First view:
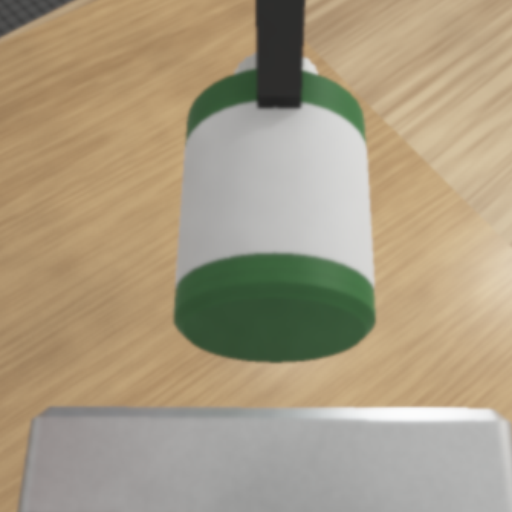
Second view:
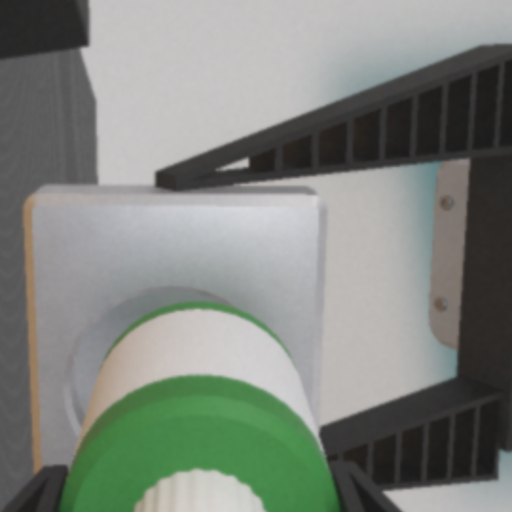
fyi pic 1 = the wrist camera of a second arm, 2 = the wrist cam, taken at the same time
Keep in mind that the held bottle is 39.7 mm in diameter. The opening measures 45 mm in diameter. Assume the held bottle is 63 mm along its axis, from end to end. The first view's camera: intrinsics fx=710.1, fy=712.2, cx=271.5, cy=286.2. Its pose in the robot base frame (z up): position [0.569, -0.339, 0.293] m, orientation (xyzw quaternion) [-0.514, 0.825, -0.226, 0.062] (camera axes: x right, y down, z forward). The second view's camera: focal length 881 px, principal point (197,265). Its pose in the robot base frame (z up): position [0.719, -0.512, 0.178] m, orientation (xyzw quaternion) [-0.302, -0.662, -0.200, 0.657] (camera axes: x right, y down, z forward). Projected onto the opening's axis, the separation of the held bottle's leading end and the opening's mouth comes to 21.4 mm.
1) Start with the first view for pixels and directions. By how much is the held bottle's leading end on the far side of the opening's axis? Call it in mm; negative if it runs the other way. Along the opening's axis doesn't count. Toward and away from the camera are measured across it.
-6.0
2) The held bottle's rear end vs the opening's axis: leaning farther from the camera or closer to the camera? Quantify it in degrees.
0°
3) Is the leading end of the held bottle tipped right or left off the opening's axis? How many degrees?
0°
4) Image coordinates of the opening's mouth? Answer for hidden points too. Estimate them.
(236,449)
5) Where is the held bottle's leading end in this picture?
(274,334)
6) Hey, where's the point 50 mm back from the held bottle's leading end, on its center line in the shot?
(275,125)
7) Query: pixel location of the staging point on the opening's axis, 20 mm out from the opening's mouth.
(239,350)
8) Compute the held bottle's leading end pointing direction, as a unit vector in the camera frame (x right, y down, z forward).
[-0.01, 0.91, -0.42]
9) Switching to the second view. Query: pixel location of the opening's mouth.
(171,390)
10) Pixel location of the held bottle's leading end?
(197,396)
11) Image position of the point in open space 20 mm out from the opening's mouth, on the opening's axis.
(169,427)
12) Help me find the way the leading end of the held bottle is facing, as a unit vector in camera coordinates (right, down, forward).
[0.00, -0.23, 0.97]
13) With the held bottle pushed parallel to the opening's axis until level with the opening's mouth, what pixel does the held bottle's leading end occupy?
(197,359)
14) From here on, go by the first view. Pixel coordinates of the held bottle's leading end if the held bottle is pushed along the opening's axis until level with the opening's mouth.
(273,443)
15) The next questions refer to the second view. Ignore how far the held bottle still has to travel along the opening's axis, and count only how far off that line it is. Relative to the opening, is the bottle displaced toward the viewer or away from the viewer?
Toward the viewer
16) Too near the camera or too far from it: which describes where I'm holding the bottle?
Too near the camera.
